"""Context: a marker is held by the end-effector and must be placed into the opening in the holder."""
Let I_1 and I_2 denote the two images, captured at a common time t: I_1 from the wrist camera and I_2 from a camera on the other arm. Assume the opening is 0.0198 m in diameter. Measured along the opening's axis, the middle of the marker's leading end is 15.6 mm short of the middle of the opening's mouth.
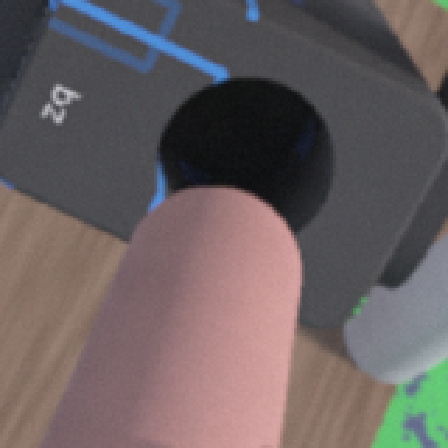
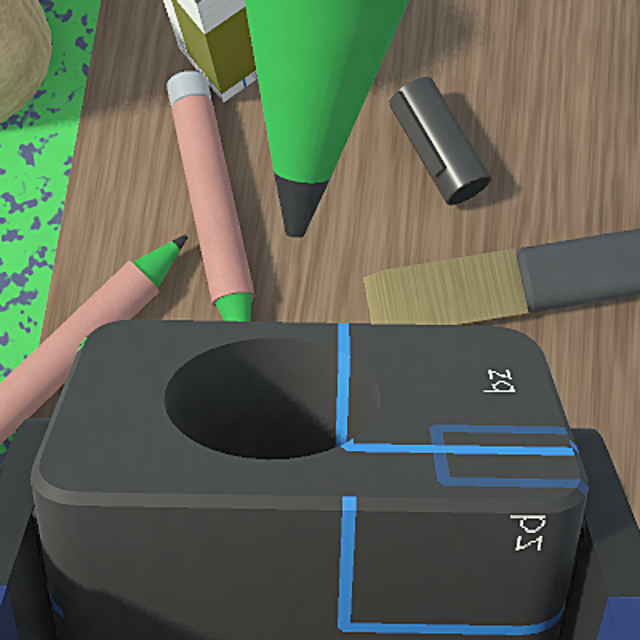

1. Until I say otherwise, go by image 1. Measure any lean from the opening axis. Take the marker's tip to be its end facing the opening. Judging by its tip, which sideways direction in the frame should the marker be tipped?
Left
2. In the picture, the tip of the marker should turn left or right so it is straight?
left
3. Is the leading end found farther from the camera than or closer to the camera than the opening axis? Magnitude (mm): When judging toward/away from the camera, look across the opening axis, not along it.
0.4 mm closer
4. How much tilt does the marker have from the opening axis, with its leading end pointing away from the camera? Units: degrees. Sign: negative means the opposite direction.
1
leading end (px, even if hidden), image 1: [231, 205]
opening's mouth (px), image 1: [244, 165]
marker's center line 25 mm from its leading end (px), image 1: [209, 283]
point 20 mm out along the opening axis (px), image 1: [254, 218]
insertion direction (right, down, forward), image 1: [0.03, -0.38, 0.92]
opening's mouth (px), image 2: [272, 393]
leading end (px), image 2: [294, 234]
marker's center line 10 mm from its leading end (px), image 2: [309, 118]
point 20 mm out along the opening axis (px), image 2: [271, 189]
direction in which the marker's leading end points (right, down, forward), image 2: [-0.12, 0.87, 0.48]
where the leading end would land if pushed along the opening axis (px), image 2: [293, 388]
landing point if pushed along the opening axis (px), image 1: [225, 165]
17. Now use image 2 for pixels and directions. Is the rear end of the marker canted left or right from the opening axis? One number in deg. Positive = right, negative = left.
6
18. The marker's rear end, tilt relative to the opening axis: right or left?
right
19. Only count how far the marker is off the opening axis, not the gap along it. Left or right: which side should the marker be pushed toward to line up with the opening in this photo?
left
